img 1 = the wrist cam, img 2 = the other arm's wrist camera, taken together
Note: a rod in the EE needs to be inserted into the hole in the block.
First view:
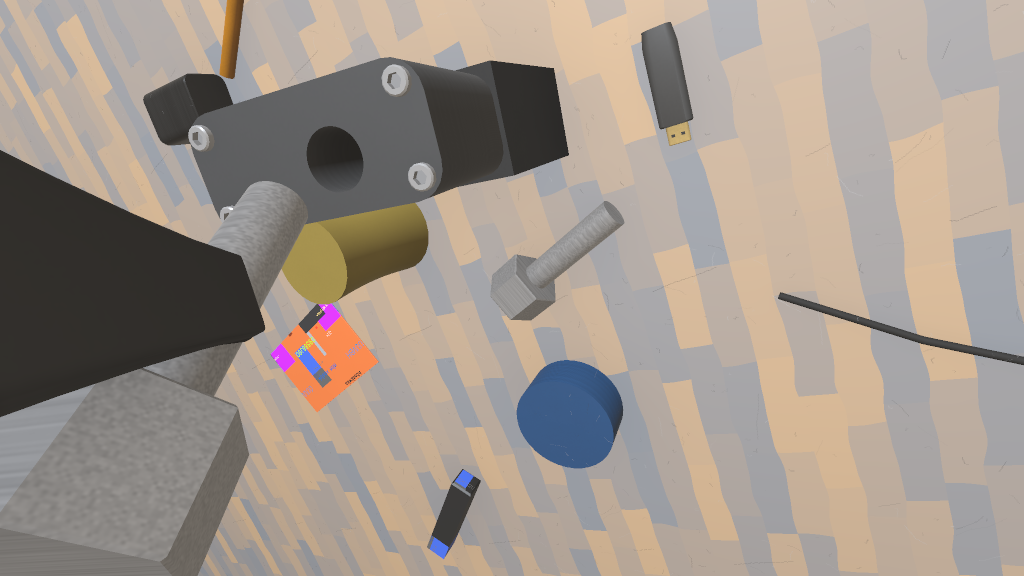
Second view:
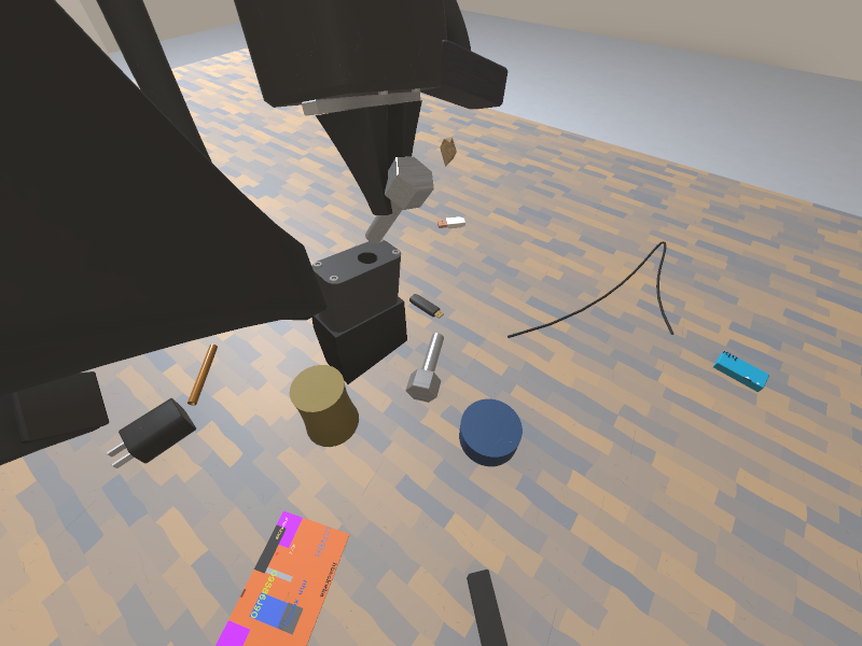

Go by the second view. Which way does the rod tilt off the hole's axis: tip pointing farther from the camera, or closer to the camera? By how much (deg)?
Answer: 19° farther
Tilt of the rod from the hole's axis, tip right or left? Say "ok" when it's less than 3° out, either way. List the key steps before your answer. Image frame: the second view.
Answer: Tip at x=373, y=237
50 mm back along its center line: x=403, y=190
If it were straight, that would be at x=373, y=169
The difference has a component of 29.8 px right
At about 1.58 px/mm, that's 29.8 / 1.58 = 18.9 mm
Its tail end leans asin(18.9 / 50) = 22° that way, so its tip points left
Final answer: left
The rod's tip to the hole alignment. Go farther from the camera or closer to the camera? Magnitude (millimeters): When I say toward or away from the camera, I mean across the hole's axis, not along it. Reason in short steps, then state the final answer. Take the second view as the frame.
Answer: The second view: tip at x=373, y=237, hole at x=367, y=257
The first view: tip at x=276, y=206, hole at x=334, y=160
Let g be the gap along the axis, d the offset away from the second view's camera, and s the offset to the right in the second view
s ≈ 4.1 mm
In the second view it looks 15.2 mm out along the axis: 0.82 g + 0.57 d = 15.2
In the first view it looks 13.3 mm out along the axis: 0.58 g - 0.45 d - 0.68 s = 13.3
Solving: g = 22.9 mm, d = -6.3 mm
Final answer: 6.3 mm farther
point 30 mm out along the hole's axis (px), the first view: x=238, y=174
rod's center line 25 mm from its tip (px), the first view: x=222, y=295
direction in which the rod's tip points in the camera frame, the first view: [0.02, -0.72, 0.70]
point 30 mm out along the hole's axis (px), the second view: x=367, y=223
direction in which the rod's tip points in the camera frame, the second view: [-0.51, 0.42, 0.75]
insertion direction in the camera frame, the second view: [-0.11, 0.71, 0.69]
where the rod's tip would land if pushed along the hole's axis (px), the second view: x=372, y=262
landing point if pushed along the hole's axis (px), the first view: x=342, y=190
